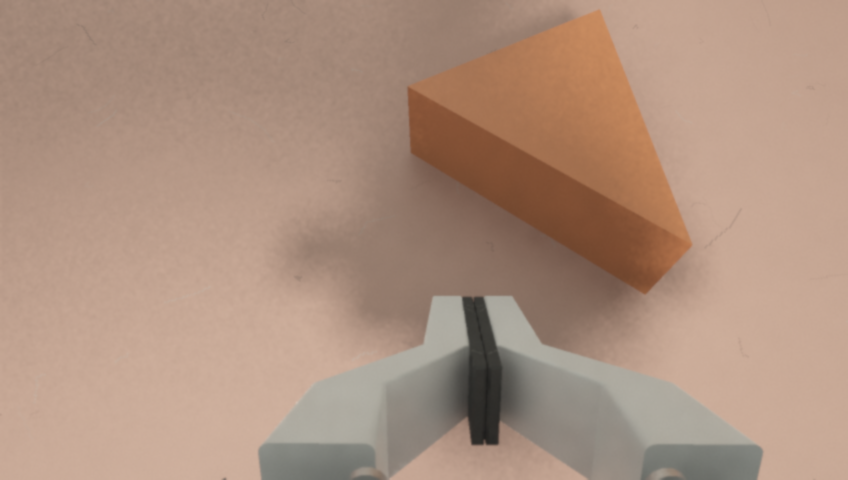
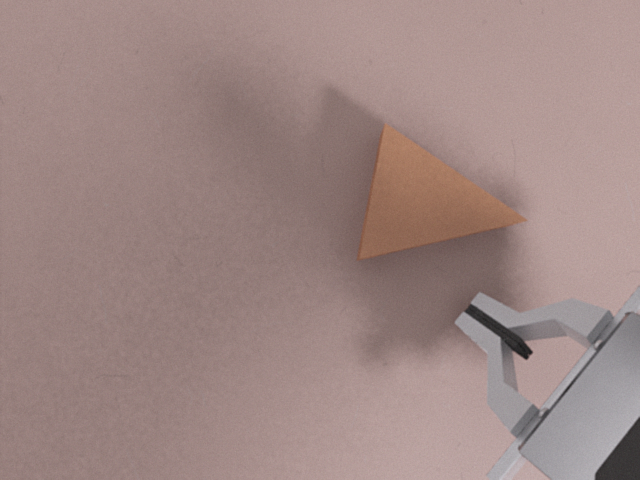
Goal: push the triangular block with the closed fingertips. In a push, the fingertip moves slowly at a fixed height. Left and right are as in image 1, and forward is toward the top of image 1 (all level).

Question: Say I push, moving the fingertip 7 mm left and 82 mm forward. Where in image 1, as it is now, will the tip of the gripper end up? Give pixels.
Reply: [438, 72]

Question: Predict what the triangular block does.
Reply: It slides, and turns clockwise by about 30° (seen from above).
